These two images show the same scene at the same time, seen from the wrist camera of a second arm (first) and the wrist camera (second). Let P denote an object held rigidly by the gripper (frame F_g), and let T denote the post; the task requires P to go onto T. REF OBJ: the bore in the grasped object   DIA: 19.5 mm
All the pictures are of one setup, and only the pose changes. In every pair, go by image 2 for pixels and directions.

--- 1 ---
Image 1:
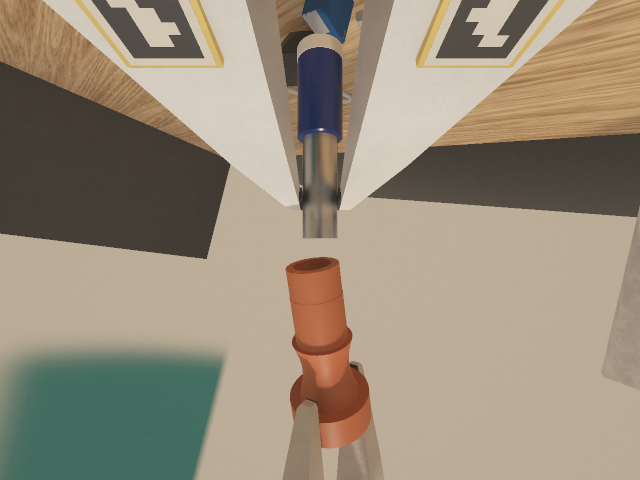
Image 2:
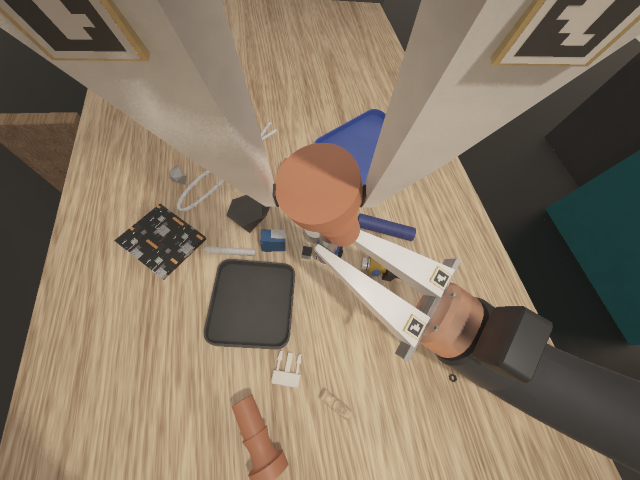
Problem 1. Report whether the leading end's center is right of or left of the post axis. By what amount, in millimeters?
9.5 mm right
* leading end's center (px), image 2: (343, 229)
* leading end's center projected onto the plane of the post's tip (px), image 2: (341, 234)
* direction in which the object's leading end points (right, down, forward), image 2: [0.23, 0.24, 0.94]

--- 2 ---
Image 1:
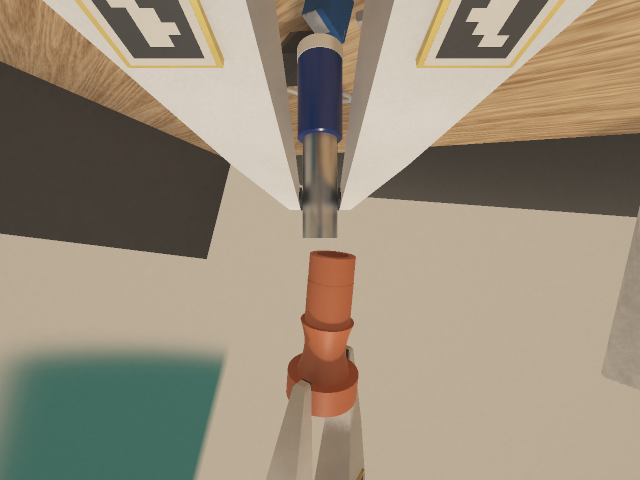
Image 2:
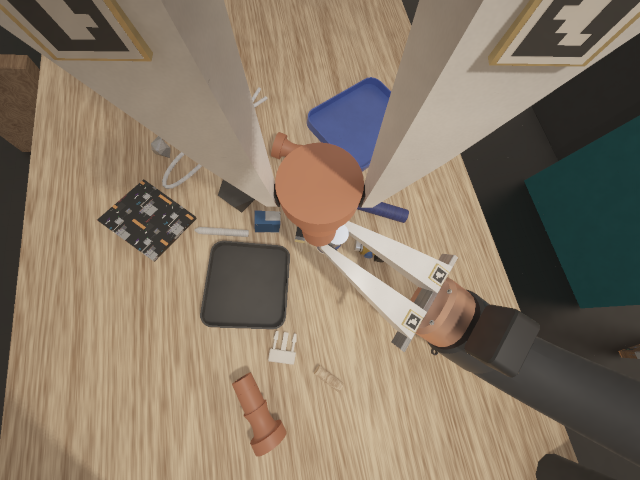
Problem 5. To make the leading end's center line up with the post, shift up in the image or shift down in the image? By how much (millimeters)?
1.4 mm down
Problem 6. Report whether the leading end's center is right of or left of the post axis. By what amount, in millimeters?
16.3 mm left
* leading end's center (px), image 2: (319, 230)
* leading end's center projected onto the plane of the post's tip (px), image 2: (318, 231)
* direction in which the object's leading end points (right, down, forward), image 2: [-0.01, 0.24, 0.97]
